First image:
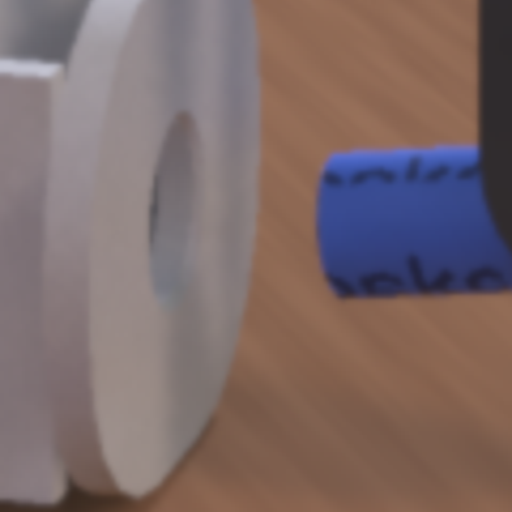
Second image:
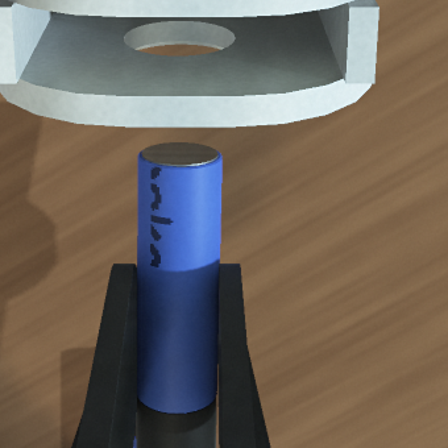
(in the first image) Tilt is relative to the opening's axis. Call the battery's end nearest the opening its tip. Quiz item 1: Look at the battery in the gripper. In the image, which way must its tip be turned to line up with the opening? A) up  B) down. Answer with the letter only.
A

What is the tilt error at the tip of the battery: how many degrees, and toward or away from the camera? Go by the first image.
3.5° away from the camera

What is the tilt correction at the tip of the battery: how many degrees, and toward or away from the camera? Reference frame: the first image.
3.5° toward the camera

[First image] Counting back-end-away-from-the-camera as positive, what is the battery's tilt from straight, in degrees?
-3.5 degrees
